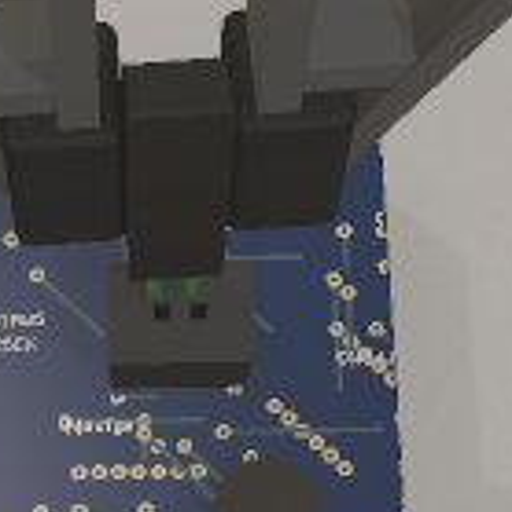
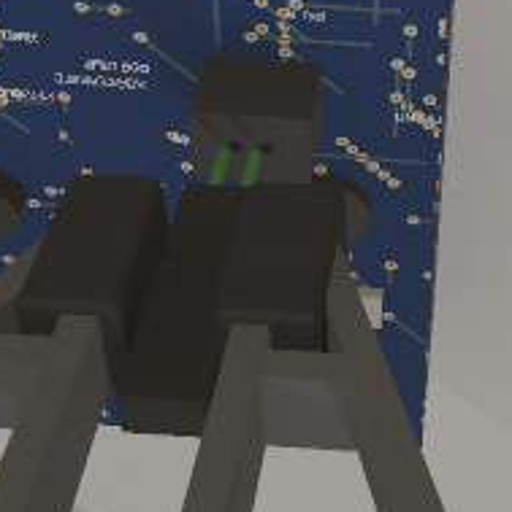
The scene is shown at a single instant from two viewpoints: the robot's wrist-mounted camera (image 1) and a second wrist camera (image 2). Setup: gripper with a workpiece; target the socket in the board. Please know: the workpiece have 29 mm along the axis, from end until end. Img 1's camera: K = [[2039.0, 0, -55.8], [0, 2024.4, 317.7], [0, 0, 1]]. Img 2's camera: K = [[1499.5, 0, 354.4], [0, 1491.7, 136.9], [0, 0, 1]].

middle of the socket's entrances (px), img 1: (180, 311)
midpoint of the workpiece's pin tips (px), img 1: (172, 292)
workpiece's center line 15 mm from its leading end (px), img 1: (175, 195)
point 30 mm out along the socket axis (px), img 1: (195, 157)
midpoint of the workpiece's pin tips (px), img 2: (240, 153)
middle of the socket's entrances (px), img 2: (250, 148)
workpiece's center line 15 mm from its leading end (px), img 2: (204, 278)
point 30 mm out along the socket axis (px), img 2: (181, 457)
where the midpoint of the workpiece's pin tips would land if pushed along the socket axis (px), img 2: (243, 140)
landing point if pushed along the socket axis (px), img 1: (172, 298)

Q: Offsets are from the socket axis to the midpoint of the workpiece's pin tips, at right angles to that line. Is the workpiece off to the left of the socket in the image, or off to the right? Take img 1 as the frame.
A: It's off to the left.

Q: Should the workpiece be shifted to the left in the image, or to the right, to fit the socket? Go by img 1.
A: It should be shifted to the right.

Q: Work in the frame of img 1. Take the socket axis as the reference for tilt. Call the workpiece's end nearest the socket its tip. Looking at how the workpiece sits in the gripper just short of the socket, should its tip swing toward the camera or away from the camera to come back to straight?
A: Its tip should swing 7° away from the camera.

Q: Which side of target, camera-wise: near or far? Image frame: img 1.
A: Far.

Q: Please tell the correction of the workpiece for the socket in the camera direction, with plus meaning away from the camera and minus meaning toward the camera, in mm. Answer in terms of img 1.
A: -0.8 mm

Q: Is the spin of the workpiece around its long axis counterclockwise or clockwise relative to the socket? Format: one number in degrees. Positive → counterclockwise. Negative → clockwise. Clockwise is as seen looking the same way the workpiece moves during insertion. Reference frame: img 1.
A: 3

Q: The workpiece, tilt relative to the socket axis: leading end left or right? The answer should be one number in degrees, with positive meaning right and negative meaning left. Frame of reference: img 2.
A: 2

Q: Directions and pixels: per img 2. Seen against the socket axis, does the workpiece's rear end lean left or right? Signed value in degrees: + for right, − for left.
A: -2
